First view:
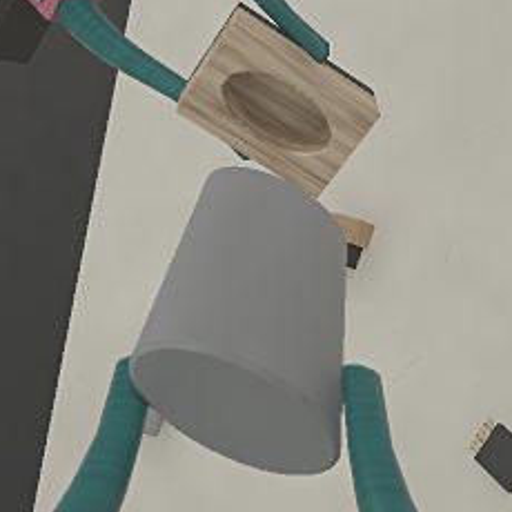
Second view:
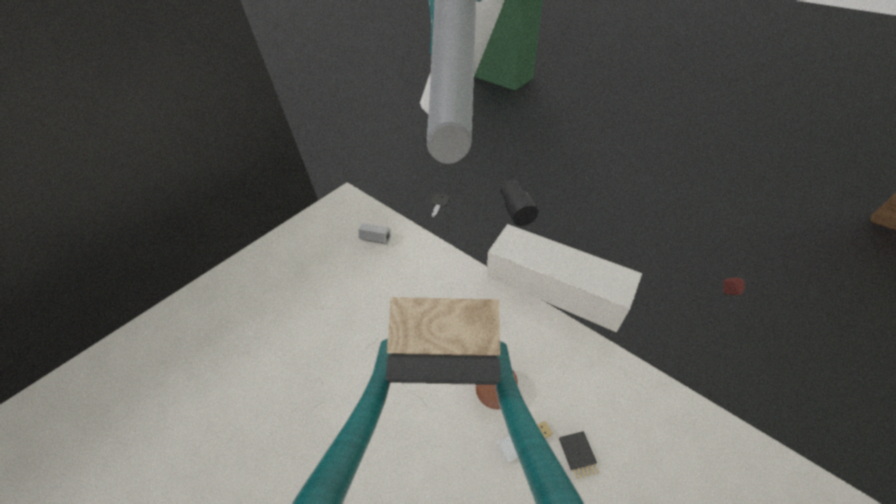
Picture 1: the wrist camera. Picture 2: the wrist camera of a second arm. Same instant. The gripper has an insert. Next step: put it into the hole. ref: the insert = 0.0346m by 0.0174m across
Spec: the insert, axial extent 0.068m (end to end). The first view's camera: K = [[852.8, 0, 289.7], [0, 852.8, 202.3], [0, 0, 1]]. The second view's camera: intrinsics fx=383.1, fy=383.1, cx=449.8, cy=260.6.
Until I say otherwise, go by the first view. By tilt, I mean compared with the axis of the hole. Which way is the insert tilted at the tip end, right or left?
Right
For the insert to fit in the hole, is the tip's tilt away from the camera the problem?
Yes
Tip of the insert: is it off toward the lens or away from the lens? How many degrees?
Away from the lens, 1.7°
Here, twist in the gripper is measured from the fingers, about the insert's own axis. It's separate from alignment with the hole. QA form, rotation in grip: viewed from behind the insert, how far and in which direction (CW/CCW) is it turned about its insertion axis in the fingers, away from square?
27.8° CW
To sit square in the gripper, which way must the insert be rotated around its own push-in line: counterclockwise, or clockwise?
It must be rotated counterclockwise, by 27.8 degrees.
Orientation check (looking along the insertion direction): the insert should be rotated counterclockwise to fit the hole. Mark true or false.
False
